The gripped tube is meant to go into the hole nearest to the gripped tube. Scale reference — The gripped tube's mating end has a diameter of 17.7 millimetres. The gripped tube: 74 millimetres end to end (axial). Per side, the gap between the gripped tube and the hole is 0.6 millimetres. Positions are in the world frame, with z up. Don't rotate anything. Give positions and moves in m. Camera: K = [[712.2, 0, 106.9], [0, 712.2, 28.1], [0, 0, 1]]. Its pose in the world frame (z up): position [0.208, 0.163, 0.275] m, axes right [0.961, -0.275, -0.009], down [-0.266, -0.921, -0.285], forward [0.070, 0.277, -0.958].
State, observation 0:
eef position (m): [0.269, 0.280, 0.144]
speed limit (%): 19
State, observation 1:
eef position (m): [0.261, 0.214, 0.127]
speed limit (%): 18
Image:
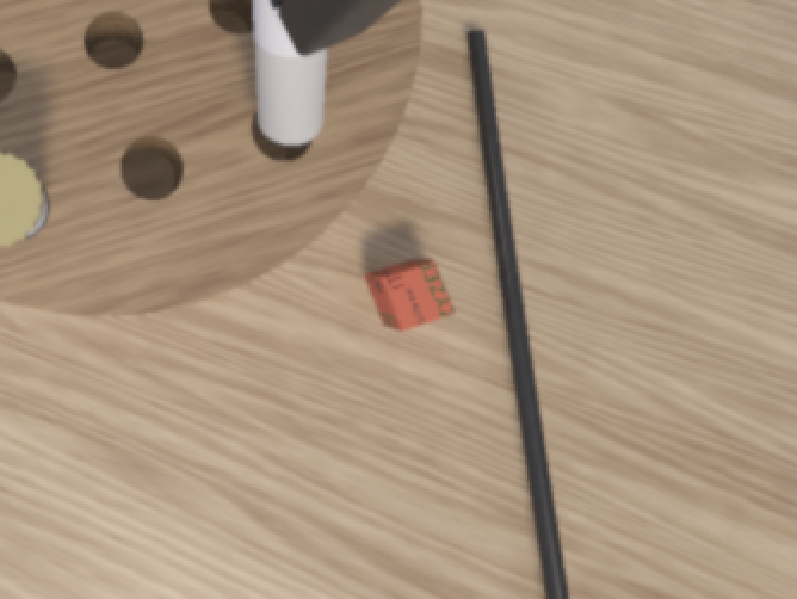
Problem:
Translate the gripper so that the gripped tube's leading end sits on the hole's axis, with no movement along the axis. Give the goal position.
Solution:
[0.261, 0.213, 0.127]

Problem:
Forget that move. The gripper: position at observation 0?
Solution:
[0.269, 0.280, 0.144]

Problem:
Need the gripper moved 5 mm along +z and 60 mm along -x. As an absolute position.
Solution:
[0.201, 0.214, 0.132]

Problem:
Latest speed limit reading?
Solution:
18%
